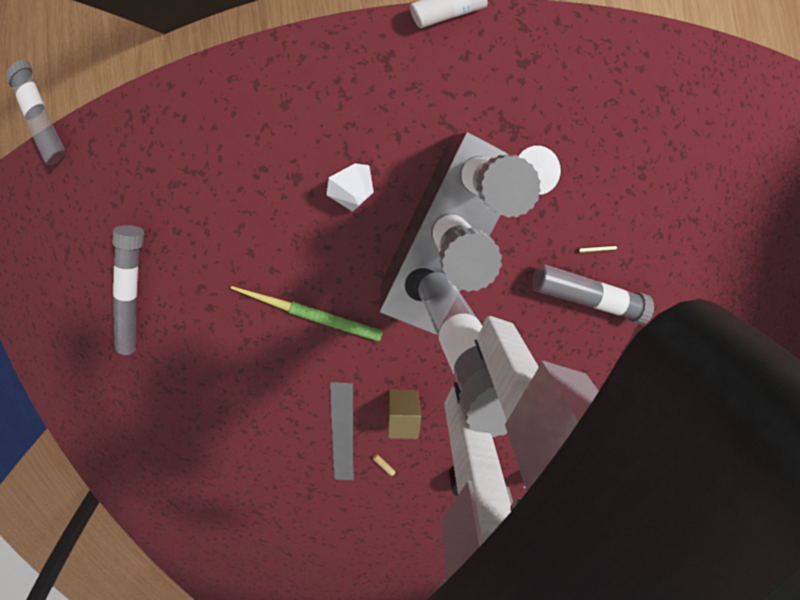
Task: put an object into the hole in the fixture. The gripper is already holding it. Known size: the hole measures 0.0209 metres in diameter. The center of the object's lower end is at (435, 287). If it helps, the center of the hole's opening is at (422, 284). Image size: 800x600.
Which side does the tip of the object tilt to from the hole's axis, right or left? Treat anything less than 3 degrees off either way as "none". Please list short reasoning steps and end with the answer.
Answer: Tip at (435, 287)
50 mm back along its center line: (458, 329)
If it were straight, that would be at (448, 326)
The difference has a component of 8.8 px right
At about 2.14 px/mm, that's 8.8 / 2.14 = 4.1 mm
Its tail end leans asin(4.1 / 50) = 5° that way, so its tip points left
So: left

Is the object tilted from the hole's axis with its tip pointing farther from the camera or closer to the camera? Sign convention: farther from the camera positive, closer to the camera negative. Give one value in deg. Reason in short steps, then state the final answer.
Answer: If it were straight, the object would be seen about 22° from end-on
It's seen about 26° from end-on
Its tail end leans 26 - 22 = 4° farther from the camera, so its tip points closer to the camera
So: -4

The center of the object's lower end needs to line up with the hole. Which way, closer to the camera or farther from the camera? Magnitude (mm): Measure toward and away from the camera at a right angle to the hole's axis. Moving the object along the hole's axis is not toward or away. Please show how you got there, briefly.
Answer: Tip at (435, 287), hole at (422, 284)
Gap along the axis ≈ 1.1 mm
Pushed straight in, it lands at (435, 287)
Its miss has a component of 5.7 px farther from the camera
Scale that way ≈ 1.59 px/mm
Offset = 5.7 / 1.59 = 3.6 mm
So: closer, 3.6 mm

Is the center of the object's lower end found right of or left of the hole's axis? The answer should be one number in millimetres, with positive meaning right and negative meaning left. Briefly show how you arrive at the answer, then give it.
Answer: Tip at (435, 287), hole at (422, 284)
Gap along the axis ≈ 1.1 mm
Pushed straight in, it lands at (435, 287)
Its miss has a component of 11.6 px right
Scale that way ≈ 1.71 px/mm
Offset = 11.6 / 1.71 = 6.8 mm
So: 6.8

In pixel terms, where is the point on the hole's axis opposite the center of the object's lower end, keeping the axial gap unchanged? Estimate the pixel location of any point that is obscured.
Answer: (422, 285)
